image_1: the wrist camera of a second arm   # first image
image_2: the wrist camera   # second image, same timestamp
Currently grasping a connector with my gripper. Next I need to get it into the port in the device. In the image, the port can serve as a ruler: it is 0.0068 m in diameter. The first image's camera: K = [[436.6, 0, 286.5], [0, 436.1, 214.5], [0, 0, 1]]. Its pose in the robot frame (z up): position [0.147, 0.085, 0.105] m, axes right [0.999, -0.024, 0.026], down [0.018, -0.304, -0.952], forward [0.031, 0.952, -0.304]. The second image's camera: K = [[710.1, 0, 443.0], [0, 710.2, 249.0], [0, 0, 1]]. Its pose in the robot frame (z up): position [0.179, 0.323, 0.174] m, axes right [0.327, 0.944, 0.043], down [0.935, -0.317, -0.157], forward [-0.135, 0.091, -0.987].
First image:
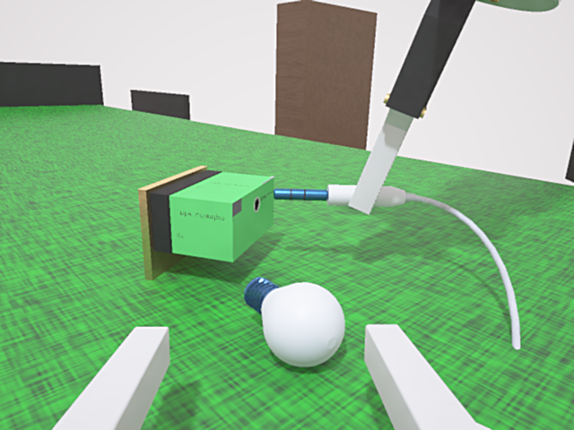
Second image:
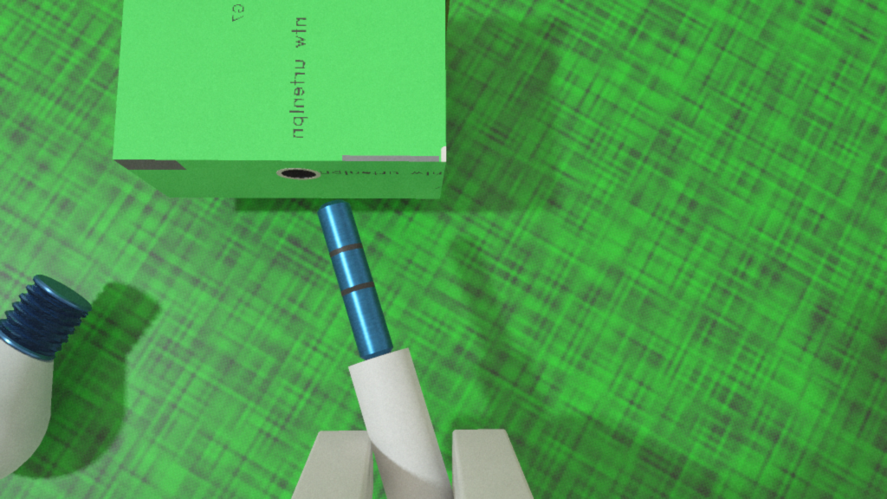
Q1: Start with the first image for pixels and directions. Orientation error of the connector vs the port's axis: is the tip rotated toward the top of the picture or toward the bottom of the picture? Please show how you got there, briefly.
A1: Tip at [273, 193]
50 mm back along its center line: [364, 196]
If it were straight, that would be at [364, 203]
The difference has a component of 8.1 px toward the top of the picture
At about 1.87 px/mm, that's 8.1 / 1.87 = 4.3 mm
Its back end leans asin(4.3 / 50) = 5° that way, so its tip points toward the bottom of the picture
Final answer: down
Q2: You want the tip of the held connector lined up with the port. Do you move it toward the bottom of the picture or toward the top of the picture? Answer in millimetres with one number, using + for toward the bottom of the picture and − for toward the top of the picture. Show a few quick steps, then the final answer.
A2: Tip at [273, 193], port at [256, 204]
Gap along the axis ≈ 7.1 mm
Pushed straight in, it lands at [261, 192]
Its miss has a component of 12.3 px toward the top of the picture
Scale that way ≈ 1.82 px/mm
Offset = 12.3 / 1.82 = 6.8 mm
Final answer: 6.8
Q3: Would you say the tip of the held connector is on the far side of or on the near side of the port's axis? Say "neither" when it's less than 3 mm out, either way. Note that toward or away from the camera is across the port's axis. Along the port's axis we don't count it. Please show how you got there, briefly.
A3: The first image: tip at [273, 193], port at [256, 204]
The second image: tip at [332, 203], port at [298, 173]
Let g be the gap along the axis, d the offset away from the first image's camera, and s the offset downward in the first image
s ≈ -6.8 mm
In the first image it looks 8.5 mm out along the axis: 0.94 g + 0.35 d + 0.01 s = 8.5
In the second image it looks 6.3 mm across the axis (right is positive): 0.99 d - 0.13 s = 6.3
Solving: g = 7.1 mm, d = 5.5 mm
Final answer: far side
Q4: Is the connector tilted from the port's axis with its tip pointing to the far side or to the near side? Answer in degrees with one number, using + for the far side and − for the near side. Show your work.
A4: If it were straight, the connector would be seen about 72° from end-on
It's seen about 89° from end-on
Its back end leans 89 - 72 = 17° to the far side, so its tip points to the near side
Final answer: -17
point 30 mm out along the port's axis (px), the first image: [310, 210]
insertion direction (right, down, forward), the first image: [-0.95, -0.11, 0.28]
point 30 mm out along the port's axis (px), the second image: [294, 327]
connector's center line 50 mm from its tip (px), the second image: [411, 465]
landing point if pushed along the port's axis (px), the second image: [332, 167]
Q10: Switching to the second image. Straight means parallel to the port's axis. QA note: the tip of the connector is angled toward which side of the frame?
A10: Left
